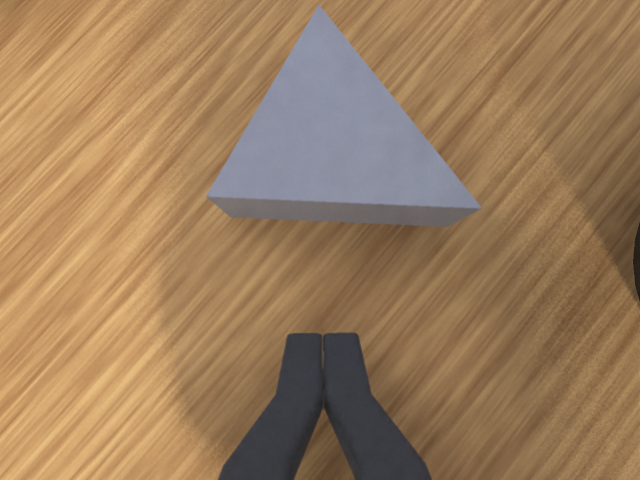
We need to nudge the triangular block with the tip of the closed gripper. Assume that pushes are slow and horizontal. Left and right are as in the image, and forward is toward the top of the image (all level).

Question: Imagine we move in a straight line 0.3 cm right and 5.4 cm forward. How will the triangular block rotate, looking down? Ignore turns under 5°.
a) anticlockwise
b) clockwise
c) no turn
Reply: c

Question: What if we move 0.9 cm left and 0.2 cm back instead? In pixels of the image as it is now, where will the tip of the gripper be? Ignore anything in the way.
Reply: [290, 350]

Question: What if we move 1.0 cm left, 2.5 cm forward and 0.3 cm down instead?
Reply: [286, 253]

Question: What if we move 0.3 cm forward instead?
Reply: [322, 334]

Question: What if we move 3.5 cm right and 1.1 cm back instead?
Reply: [453, 386]
